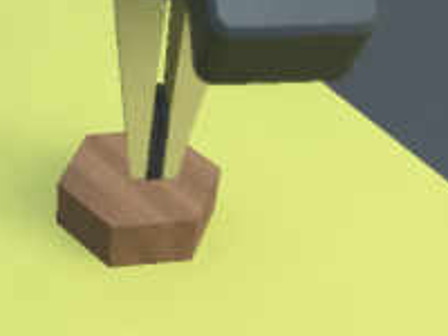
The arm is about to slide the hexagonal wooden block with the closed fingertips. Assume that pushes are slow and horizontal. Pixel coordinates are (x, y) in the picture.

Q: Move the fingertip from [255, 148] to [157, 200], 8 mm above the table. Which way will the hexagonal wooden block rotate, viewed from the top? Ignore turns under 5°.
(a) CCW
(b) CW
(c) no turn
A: b

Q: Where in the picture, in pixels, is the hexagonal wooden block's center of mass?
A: [137, 196]

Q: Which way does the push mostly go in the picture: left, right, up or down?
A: left
